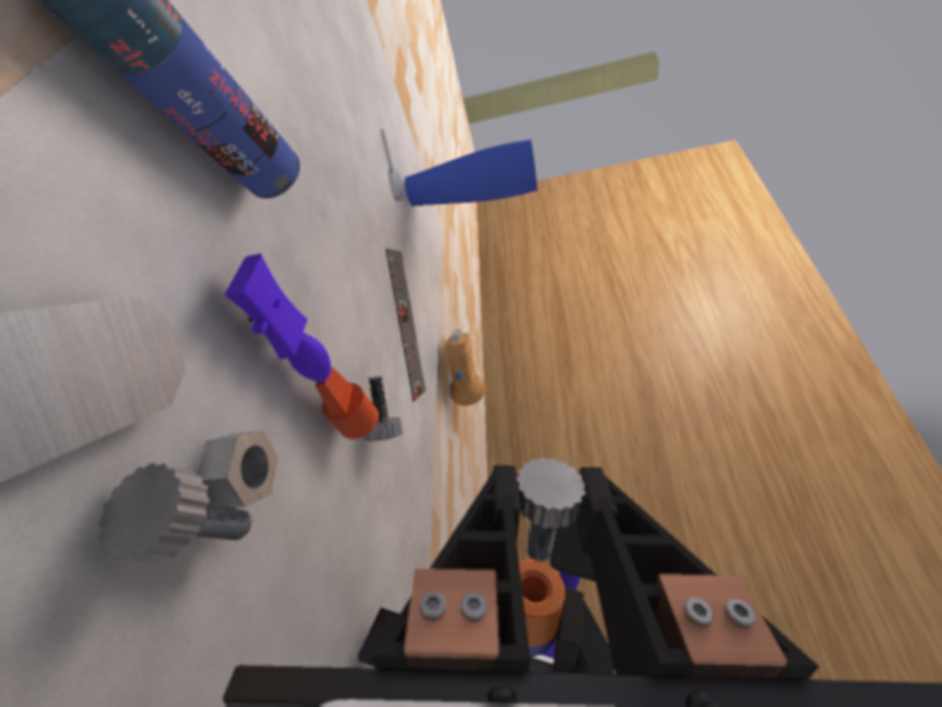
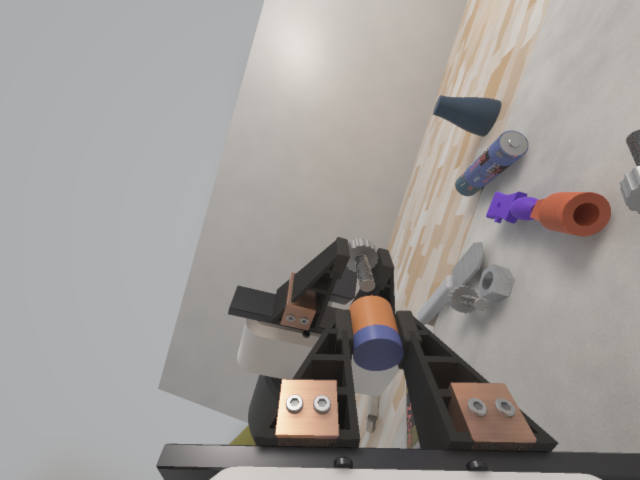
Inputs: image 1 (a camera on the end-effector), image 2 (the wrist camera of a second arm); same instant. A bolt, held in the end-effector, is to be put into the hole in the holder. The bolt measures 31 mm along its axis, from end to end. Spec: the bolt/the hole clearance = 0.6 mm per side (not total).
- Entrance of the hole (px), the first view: (534, 586)
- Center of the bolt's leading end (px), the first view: (538, 551)
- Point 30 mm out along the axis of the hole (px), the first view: (544, 526)
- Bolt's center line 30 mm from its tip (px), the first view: (550, 484)
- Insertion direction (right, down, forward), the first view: [-0.02, 0.86, 0.51]
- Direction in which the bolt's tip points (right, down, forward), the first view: [-0.03, 0.86, 0.51]
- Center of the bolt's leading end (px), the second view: (367, 286)
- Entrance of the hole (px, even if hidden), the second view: (369, 311)
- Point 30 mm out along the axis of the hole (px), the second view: (362, 271)
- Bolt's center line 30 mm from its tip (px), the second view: (359, 252)
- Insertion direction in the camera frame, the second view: [-0.01, 0.52, -0.85]
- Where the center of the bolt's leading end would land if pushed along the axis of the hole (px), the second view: (371, 306)
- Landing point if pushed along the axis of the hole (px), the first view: (534, 578)
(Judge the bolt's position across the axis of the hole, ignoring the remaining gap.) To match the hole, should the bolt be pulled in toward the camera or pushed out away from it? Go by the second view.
Pushed out
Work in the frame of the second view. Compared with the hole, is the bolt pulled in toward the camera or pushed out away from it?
Pulled in
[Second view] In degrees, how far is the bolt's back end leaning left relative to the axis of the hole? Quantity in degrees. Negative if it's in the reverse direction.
1
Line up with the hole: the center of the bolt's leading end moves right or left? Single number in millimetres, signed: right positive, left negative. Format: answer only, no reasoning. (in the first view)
1
